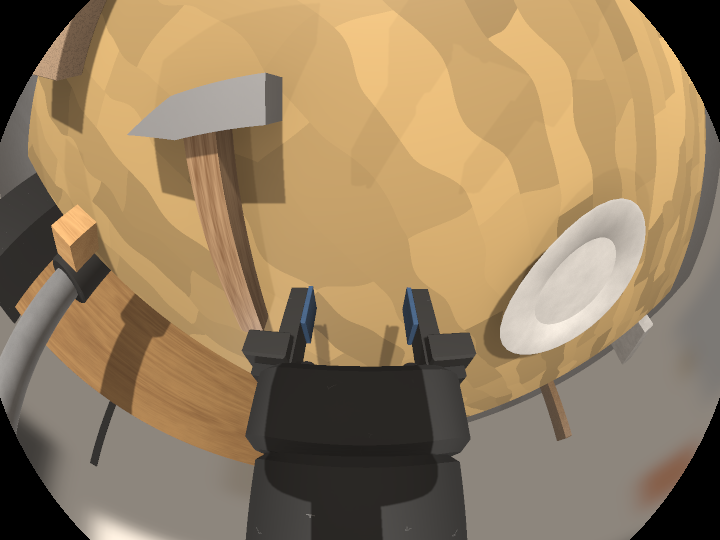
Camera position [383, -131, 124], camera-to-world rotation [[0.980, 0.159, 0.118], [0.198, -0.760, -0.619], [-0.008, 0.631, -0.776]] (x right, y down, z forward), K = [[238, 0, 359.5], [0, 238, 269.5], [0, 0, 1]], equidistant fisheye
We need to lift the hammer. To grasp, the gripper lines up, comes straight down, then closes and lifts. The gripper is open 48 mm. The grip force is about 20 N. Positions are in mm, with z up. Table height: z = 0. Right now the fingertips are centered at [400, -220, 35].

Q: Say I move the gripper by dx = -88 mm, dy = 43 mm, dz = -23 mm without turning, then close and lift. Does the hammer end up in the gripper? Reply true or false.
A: true
